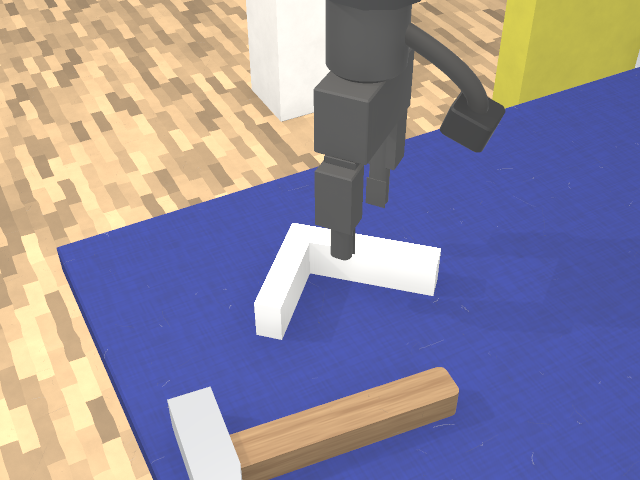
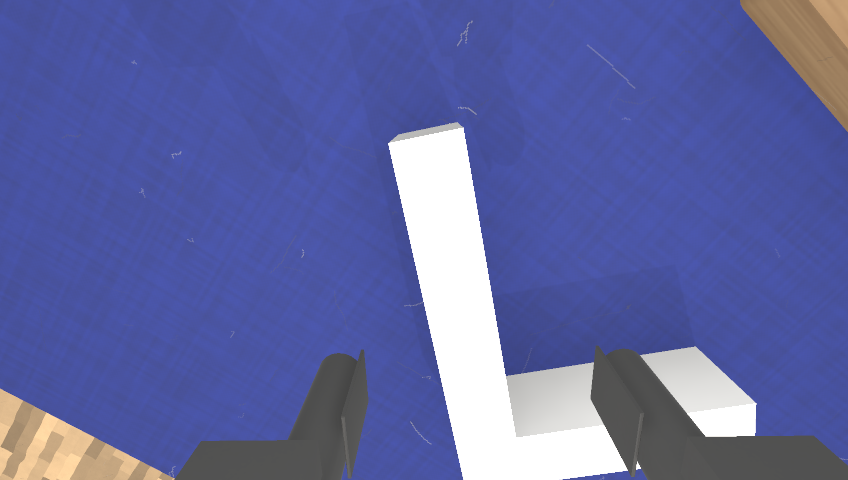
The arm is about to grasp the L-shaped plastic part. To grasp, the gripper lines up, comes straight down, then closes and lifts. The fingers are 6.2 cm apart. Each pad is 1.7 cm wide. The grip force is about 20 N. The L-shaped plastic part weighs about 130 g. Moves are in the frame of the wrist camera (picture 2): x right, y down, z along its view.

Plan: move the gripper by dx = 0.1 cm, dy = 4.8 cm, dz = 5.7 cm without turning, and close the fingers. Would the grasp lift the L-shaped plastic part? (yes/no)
no

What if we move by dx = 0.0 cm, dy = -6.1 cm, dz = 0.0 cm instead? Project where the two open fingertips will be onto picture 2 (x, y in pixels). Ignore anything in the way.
(366, 155) and (592, 148)

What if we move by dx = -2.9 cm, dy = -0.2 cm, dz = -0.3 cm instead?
(256, 370) and (486, 367)

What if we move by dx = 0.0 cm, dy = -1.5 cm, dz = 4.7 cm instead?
(382, 298) and (544, 294)
